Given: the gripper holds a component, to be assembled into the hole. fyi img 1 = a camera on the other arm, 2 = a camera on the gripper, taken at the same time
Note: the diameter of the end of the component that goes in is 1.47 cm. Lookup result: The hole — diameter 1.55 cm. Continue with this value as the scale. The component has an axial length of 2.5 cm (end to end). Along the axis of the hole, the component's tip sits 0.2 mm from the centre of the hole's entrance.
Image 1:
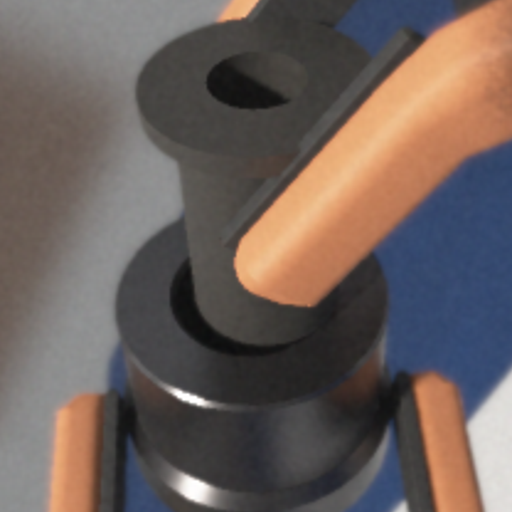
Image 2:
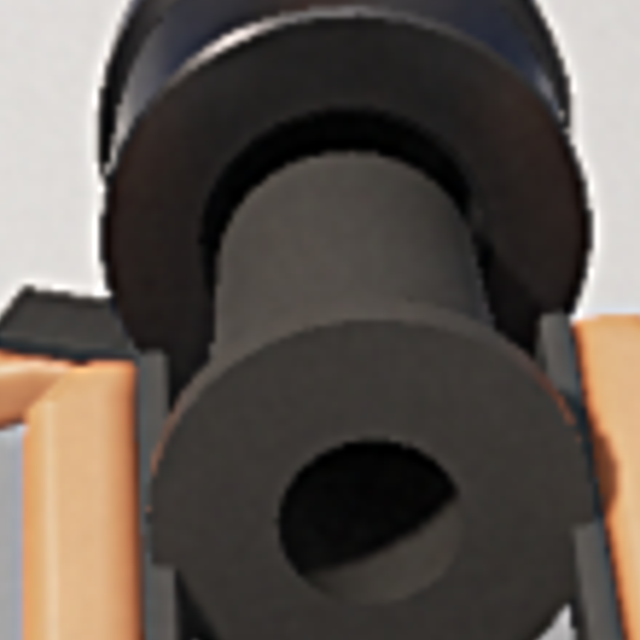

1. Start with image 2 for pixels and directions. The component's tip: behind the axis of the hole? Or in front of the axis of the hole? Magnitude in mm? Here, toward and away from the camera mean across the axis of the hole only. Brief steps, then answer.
Image 2: tip at (346, 272), hole at (346, 245)
Image 1: tip at (266, 287), hole at (250, 289)
Let g be the gap along the axis, d the offset away from image 2's camera, and s the offset to the right in image 2
s ≈ -0.1 mm
In image 2 it looks 1.5 mm out along the axis: 0.42 g + 0.91 d = 1.5
In image 1 it looks 0.2 mm out along the axis: 0.66 g + 0.11 d + 0.74 s = 0.2
Solving: g = 0.2 mm, d = 1.6 mm
So: Behind, 1.6 mm

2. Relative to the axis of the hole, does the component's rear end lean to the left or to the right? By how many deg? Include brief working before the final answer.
Tip at (346, 272)
20 mm back along its center line: (365, 460)
If it were straight, that would be at (365, 461)
The difference has a component of 0.0 px to the left
At about 21.43 px/mm, that's 0.0 / 21.43 = 0.0 mm
Its rear end leans asin(0.0 / 20) = 0° that way
So: 0°

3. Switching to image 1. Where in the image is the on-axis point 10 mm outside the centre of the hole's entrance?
(246, 218)

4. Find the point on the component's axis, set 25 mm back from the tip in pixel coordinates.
(257, 80)

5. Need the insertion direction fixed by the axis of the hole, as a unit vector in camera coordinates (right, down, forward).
[0.05, 0.73, 0.68]

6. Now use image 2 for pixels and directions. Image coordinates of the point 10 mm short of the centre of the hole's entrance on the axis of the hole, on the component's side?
(355, 327)

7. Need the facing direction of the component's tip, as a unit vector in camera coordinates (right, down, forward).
[-0.03, -0.28, 0.96]

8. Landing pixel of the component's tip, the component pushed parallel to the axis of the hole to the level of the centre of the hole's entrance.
(346, 271)

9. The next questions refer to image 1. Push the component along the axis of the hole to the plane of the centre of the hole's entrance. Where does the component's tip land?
(266, 288)
